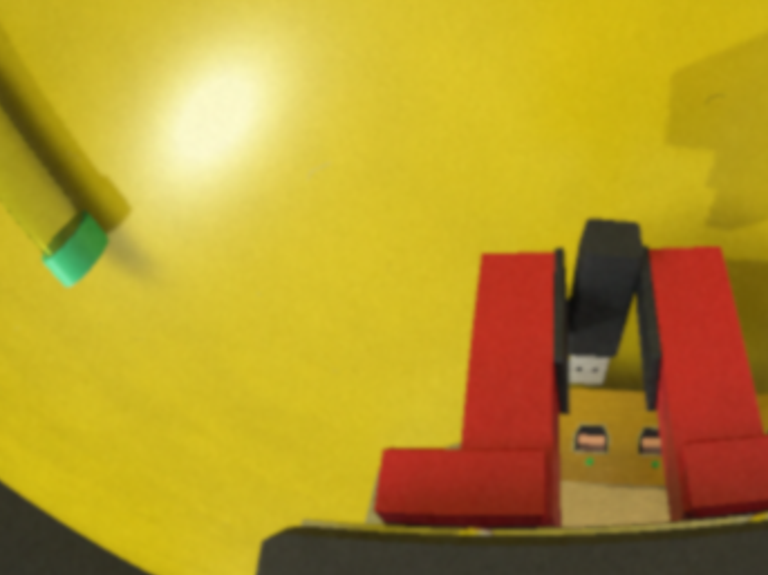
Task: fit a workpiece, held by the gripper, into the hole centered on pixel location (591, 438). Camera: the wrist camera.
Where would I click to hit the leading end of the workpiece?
(583, 370)
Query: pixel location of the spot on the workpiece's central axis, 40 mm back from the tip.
(611, 247)
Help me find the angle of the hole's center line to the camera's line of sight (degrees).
28°
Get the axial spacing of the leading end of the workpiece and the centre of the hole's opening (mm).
22.7 mm
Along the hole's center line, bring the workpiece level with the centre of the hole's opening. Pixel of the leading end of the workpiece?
(586, 419)
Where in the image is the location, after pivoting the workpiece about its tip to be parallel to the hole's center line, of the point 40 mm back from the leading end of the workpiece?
(576, 244)
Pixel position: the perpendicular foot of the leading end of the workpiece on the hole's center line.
(588, 390)
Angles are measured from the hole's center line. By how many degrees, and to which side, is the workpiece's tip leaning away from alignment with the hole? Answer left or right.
9 degrees, left
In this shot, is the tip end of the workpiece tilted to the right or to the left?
It's tilted to the left.
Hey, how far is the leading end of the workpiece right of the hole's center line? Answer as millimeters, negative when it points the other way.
-0.8
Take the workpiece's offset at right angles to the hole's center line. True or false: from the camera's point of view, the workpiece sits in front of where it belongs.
False
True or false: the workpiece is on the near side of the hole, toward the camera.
False
